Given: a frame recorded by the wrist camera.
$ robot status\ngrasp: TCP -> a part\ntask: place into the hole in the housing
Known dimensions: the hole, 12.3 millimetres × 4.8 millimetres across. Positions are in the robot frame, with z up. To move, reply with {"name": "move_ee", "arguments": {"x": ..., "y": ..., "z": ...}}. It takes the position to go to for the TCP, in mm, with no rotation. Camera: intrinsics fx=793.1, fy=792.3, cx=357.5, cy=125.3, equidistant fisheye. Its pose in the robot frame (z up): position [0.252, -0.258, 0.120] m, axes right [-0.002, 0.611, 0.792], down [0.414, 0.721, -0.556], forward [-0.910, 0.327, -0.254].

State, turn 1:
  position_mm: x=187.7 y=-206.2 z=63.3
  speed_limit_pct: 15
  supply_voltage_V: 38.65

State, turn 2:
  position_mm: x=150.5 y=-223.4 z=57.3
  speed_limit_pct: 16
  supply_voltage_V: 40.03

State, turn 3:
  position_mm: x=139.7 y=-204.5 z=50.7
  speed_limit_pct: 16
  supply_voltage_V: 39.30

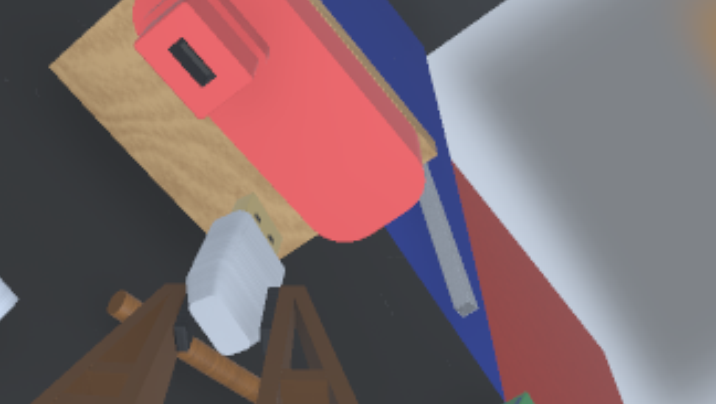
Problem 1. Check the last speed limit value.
16%
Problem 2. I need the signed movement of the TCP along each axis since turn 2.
x=-10.8 y=18.9 z=-6.6
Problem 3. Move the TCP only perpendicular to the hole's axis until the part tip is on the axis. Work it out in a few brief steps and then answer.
Now at x=139.7 y=-204.5 z=50.7
Move by x=0.0 y=-29.7 z=0.3
x: 139.7 + 0.0 = 139.7
y: -204.5 - 29.7 = -234.2
z: 50.7 + 0.3 = 51.0
=> {"name": "move_ee", "arguments": {"x": 139.7, "y": -234.2, "z": 51.0}}
